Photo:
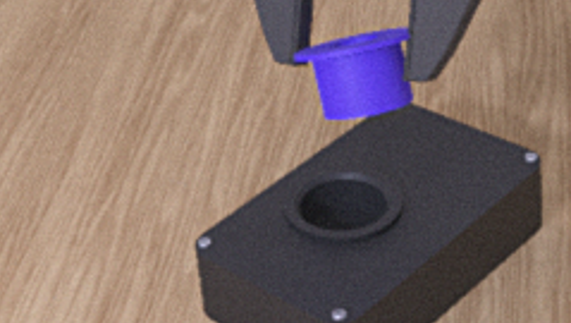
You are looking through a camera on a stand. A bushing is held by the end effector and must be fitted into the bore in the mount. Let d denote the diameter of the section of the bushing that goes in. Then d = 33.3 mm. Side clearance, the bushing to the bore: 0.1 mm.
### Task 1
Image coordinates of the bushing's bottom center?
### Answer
(369, 108)
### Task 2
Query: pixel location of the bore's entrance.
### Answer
(342, 200)
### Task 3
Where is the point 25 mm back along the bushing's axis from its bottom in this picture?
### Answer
(354, 41)
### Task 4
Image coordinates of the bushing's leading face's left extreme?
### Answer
(324, 117)
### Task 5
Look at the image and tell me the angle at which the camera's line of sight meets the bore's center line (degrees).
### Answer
54 degrees
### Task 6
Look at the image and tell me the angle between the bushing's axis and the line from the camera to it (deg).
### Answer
82 degrees
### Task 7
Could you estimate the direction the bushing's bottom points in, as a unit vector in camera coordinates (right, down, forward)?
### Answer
[0.22, 0.98, -0.01]
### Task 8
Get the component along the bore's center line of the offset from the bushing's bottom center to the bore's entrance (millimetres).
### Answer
44.0 mm
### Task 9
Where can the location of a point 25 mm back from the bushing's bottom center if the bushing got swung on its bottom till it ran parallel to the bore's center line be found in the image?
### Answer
(364, 49)
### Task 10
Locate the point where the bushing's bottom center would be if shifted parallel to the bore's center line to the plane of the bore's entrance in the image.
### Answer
(376, 207)
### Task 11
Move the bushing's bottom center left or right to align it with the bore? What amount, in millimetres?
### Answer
left, 12.6 mm
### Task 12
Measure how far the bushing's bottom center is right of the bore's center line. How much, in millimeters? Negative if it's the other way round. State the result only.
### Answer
12.6
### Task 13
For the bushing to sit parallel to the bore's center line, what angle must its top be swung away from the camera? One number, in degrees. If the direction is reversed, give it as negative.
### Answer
-24
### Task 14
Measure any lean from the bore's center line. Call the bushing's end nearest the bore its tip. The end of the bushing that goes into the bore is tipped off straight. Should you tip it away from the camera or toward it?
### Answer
away
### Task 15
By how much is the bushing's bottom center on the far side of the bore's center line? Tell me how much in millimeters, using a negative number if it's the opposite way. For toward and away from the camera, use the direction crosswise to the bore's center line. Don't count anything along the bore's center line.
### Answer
-5.3
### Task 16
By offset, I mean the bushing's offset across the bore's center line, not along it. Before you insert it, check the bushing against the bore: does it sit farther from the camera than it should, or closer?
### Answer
Closer
